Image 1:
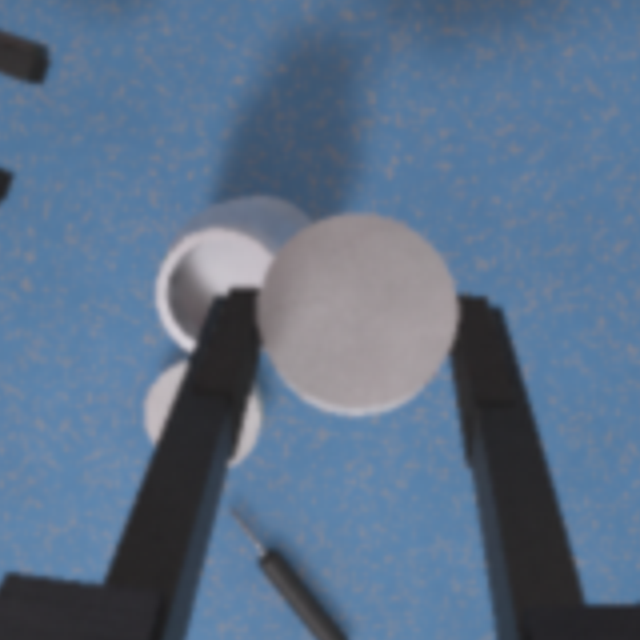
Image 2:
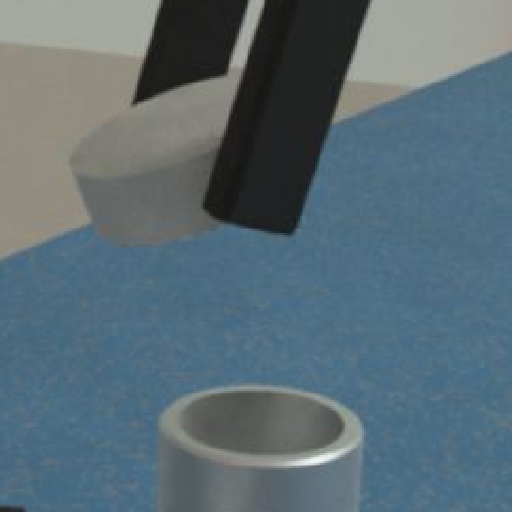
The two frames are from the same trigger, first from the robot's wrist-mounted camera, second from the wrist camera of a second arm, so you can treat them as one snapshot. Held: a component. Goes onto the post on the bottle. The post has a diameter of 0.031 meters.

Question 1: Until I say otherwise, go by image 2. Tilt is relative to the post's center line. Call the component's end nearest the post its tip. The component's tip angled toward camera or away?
away
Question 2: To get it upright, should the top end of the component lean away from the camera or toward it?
away
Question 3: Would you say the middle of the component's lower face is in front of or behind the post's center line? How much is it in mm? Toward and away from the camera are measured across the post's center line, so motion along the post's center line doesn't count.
29.6 mm behind
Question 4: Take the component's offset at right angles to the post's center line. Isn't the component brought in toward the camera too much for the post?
No
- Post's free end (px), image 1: (220, 295)
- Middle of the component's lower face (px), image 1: (356, 322)
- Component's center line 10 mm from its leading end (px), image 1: (357, 311)
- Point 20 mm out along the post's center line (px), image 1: (206, 307)
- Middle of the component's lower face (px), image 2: (200, 191)
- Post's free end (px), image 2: (260, 421)
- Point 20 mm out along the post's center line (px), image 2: (266, 297)
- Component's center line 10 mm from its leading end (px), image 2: (181, 136)
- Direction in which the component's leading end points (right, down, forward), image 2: [0.35, 0.84, 0.41]
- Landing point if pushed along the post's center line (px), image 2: (196, 351)
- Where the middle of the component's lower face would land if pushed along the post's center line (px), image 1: (357, 303)
